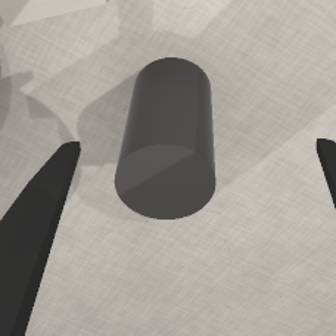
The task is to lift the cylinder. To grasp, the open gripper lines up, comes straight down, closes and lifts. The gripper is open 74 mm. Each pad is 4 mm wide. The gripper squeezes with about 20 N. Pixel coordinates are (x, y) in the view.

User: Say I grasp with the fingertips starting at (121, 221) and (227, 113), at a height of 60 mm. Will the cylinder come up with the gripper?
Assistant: Yes.
